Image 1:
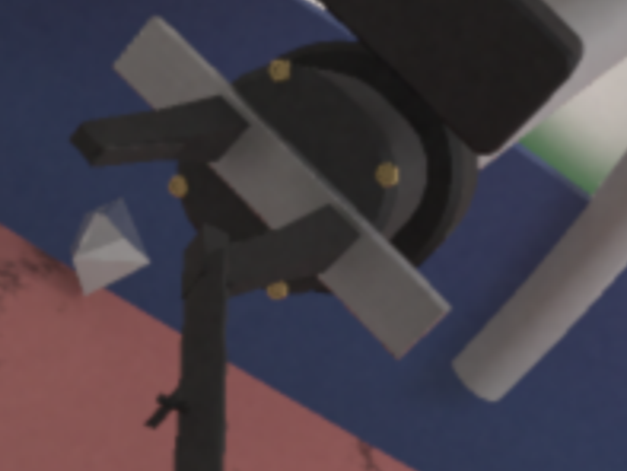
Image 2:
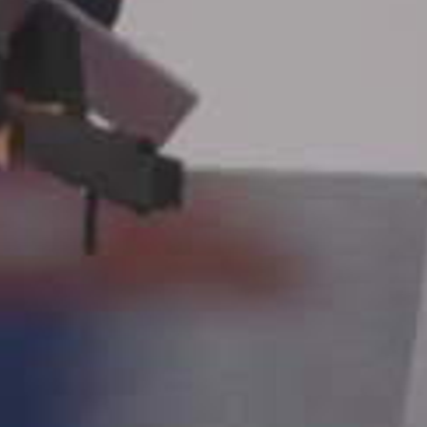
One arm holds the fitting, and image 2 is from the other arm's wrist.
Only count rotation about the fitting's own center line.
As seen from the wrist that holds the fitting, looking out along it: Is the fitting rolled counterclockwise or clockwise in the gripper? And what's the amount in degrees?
29 deg clockwise

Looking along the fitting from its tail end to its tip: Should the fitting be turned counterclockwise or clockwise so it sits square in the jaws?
Counterclockwise

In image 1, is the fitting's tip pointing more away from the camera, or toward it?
Away
